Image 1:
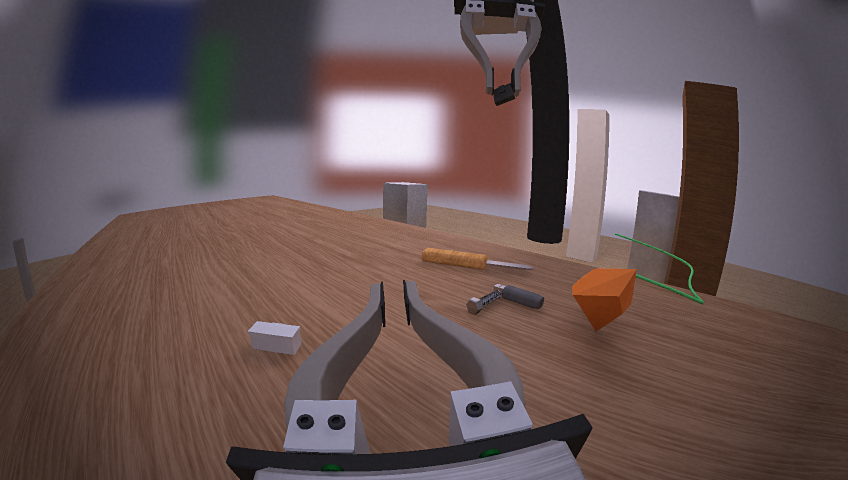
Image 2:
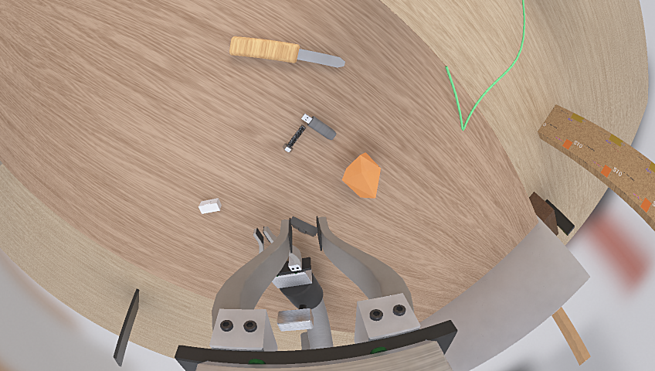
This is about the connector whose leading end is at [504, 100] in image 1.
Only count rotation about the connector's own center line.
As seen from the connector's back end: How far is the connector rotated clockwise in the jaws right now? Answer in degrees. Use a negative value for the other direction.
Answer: 30.1
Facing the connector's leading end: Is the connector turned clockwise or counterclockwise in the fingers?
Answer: Counterclockwise
